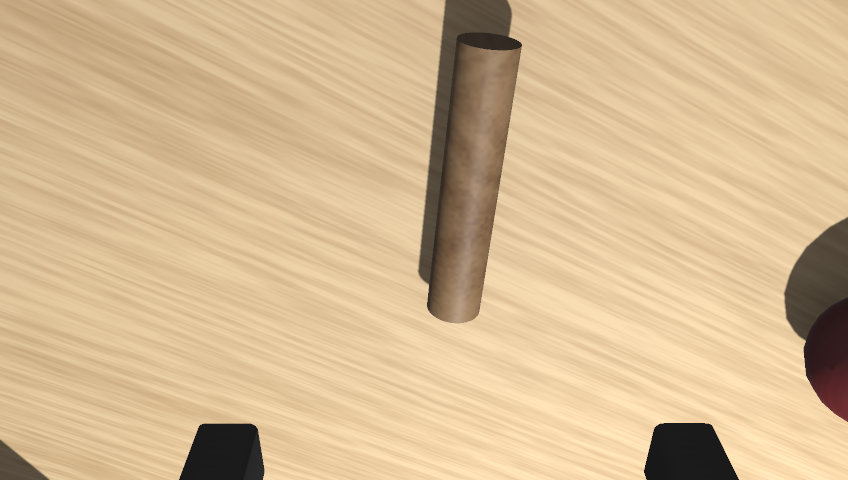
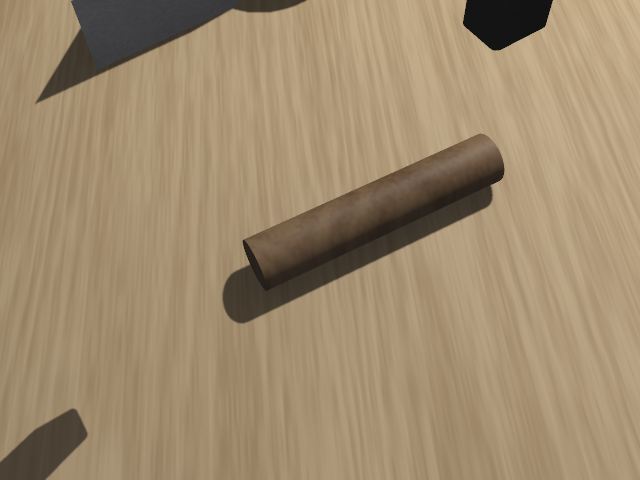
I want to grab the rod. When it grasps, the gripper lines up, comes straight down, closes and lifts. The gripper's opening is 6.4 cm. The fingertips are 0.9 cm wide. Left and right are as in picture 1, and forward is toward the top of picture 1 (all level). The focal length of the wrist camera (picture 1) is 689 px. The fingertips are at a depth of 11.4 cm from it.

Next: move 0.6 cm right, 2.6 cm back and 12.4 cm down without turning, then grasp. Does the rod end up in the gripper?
Yes.

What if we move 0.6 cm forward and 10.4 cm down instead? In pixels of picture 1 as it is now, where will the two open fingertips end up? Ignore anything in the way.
(330, 159) and (550, 159)

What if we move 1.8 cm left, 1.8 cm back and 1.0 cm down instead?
(190, 476) and (525, 476)

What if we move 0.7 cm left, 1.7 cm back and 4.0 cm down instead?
(273, 367) and (552, 367)

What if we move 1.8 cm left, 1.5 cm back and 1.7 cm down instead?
(194, 437) and (518, 437)

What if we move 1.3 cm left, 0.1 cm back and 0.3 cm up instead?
(177, 468) and (569, 468)

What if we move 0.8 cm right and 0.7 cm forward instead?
(309, 416) and (707, 416)
